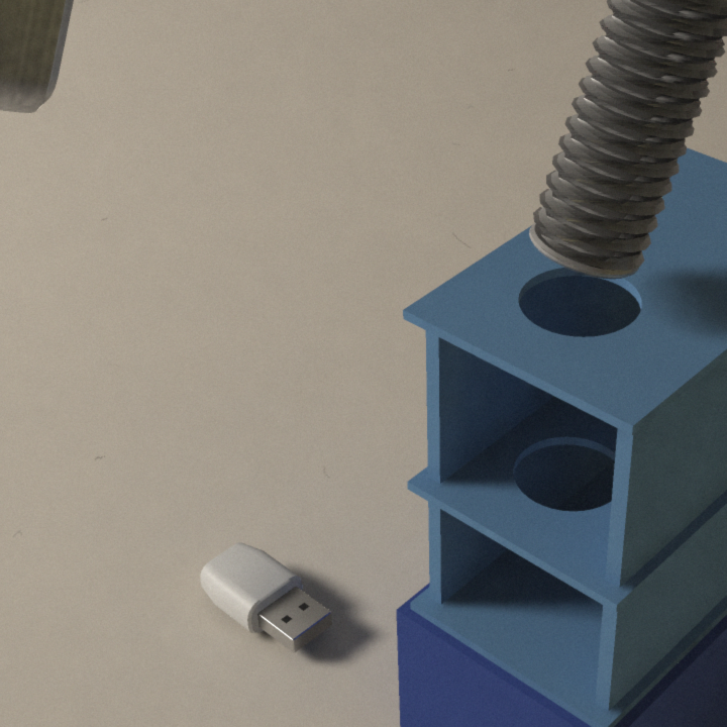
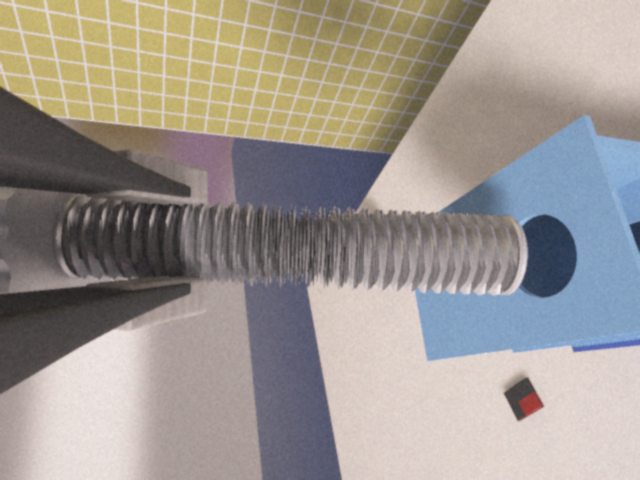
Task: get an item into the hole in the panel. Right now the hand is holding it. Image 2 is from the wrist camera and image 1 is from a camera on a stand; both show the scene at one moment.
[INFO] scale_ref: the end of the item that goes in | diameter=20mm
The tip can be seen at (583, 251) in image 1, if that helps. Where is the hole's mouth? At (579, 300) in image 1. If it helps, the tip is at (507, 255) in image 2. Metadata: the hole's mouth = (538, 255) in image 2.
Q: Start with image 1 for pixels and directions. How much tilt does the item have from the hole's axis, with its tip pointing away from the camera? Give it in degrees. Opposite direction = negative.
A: -10
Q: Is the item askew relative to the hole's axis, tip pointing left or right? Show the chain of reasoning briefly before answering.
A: Tip at (583, 251)
30 mm back along its center line: (644, 85)
If it were straight, that would be at (592, 89)
The difference has a component of 51.5 px right
At about 6.47 px/mm, that's 51.5 / 6.47 = 8.0 mm
Its back end leans asin(8.0 / 30) = 15° that way, so its tip points left
Answer: Left
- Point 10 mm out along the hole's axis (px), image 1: (582, 251)
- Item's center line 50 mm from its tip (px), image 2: (300, 246)
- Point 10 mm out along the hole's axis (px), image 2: (507, 255)
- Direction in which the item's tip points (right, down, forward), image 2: [1.00, 0.04, 0.05]
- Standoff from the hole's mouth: 9.9 mm
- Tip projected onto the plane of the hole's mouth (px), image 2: (537, 255)
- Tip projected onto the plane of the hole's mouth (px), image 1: (580, 300)
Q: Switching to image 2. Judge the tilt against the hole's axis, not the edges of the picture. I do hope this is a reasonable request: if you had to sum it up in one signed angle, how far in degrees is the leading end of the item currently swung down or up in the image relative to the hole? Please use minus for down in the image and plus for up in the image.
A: -2°
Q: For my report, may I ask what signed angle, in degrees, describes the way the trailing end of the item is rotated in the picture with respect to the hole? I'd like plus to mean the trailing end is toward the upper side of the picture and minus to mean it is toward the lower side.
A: +2°
